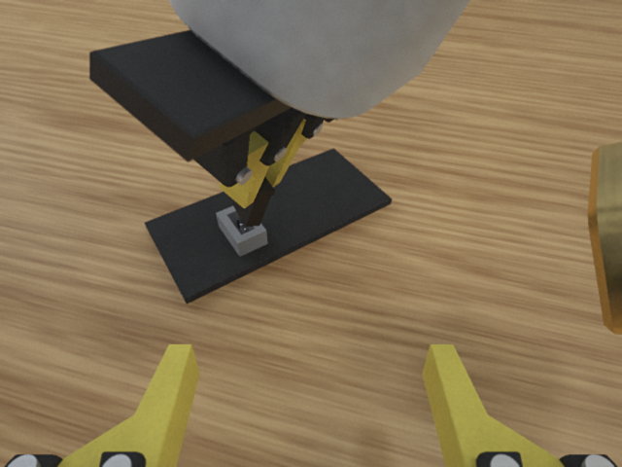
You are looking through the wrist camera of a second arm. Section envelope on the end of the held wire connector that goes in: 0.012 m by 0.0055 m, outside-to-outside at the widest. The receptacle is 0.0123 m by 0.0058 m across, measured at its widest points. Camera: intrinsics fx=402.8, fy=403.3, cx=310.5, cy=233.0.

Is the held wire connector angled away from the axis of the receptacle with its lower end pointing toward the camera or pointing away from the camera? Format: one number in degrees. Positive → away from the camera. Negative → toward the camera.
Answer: -5.4

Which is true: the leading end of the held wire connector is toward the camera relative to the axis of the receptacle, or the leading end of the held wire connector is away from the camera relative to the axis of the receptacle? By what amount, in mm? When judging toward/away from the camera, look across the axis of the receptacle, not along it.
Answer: 5.6 mm toward

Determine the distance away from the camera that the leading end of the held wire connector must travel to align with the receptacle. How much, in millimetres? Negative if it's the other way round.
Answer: 5.6

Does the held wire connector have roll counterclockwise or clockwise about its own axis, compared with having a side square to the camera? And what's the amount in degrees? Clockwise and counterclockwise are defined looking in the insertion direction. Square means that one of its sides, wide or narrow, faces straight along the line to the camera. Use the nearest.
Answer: 35.2 deg counterclockwise

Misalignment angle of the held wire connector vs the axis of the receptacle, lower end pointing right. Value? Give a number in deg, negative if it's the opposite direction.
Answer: -21.9

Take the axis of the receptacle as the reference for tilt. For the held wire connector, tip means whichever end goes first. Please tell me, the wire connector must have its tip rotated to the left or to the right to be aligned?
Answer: To the right.

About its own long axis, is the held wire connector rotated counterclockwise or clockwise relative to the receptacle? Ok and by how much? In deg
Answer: 4.2 deg clockwise

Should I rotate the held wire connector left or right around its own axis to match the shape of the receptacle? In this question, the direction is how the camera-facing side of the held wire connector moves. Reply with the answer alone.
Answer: Right

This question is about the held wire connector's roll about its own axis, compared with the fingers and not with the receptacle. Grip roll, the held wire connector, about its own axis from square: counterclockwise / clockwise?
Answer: Clockwise
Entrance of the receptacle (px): [240, 221]
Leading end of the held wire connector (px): [245, 215]
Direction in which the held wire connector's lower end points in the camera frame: [-0.36, 0.74, 0.57]
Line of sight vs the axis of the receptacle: 44.5 deg
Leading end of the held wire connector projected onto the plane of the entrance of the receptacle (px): [248, 231]
